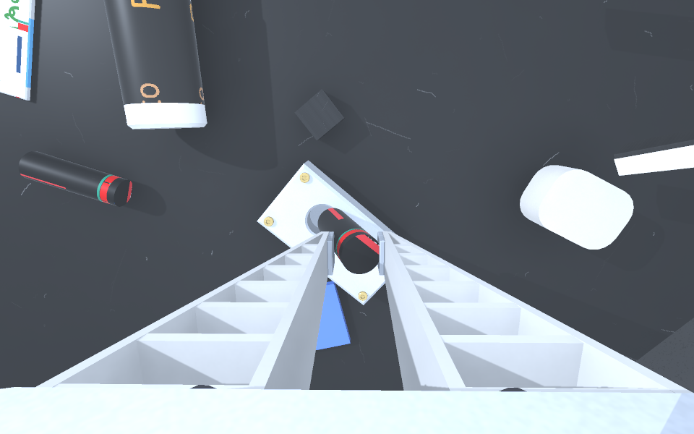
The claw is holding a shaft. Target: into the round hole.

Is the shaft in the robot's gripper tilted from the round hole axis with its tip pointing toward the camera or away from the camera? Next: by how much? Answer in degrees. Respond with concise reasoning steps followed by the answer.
Tip at [332, 222]
50 mm back along its center line: [357, 249]
If it were straight, that would be at [325, 253]
The difference has a component of 11.1 px toward the camera
At about 2.14 px/mm, that's 11.1 / 2.14 = 5.2 mm
Its tail end leans asin(5.2 / 50) = 6° that way, so its tip points away from the camera
Final answer: 6° away
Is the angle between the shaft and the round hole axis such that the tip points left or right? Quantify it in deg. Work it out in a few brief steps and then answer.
Tip at [332, 222]
50 mm back along its center line: [357, 249]
If it were straight, that would be at [325, 253]
The difference has a component of 29.4 px right
At about 2.27 px/mm, that's 29.4 / 2.27 = 13.0 mm
Its tail end leans asin(13.0 / 50) = 15° that way, so its tip points left
Final answer: 15° left
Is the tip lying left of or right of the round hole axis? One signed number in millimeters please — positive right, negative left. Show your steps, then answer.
Tip at [332, 222], round hole at [322, 221]
Gap along the axis ≈ 2.6 mm
Pushed straight in, it lands at [332, 221]
Its miss has a component of 10.0 px right
Scale that way ≈ 1.7 px/mm
Offset = 10.0 / 1.7 = 5.9 mm
Final answer: 5.9
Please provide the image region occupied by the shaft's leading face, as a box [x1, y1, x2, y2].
[317, 207, 347, 237]
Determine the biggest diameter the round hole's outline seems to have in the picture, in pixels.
32
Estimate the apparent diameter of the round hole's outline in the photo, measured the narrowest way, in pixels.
30
